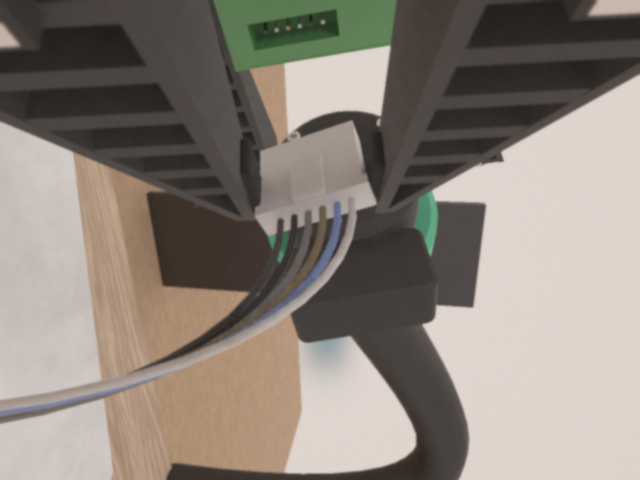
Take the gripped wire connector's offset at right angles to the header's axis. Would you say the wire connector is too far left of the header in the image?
No
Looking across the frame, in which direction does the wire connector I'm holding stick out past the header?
To the right.
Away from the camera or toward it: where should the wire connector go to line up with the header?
Toward it
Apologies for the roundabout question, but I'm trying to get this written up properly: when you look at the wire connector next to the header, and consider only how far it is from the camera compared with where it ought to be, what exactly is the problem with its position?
It's too far from the camera
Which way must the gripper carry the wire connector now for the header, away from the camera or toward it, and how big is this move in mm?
Toward the camera, 9 mm.
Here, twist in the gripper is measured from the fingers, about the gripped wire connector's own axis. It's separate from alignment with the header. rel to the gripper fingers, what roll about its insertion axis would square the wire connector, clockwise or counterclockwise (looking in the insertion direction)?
clockwise
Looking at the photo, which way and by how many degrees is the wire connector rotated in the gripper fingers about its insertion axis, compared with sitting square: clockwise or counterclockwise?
counterclockwise, 18°
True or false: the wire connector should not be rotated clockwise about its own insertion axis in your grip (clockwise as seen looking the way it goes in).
False
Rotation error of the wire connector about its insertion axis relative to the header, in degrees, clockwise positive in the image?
-11
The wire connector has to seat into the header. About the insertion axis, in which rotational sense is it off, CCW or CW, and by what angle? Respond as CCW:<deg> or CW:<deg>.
CCW:11
